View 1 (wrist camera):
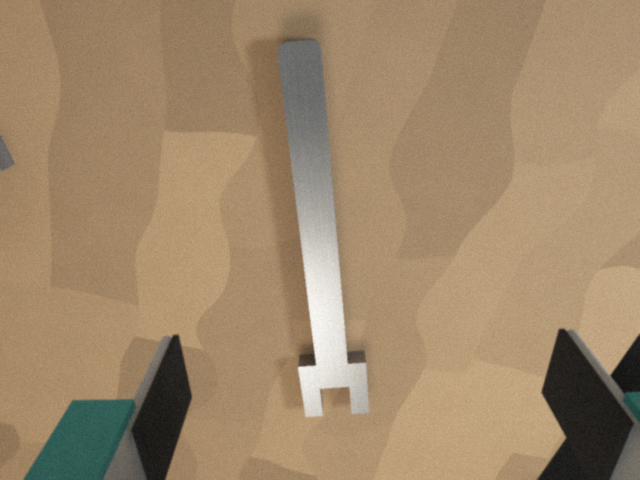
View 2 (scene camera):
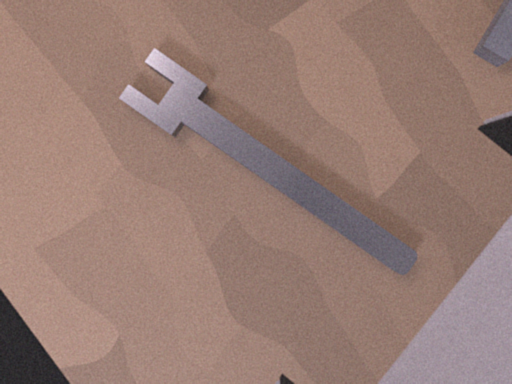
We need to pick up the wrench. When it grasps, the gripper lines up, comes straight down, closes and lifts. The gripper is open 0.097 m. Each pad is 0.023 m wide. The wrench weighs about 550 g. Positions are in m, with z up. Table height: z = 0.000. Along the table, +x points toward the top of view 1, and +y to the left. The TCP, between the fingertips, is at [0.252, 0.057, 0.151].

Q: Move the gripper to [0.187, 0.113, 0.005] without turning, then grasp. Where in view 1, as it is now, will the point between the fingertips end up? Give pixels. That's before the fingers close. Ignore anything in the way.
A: [250, 275]

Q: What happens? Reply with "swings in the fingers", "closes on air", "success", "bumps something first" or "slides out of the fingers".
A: bumps something first

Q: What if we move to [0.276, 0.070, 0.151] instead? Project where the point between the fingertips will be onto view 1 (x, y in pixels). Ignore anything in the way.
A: [317, 288]

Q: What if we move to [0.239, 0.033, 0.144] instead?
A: [445, 379]

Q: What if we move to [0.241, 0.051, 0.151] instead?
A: [386, 395]
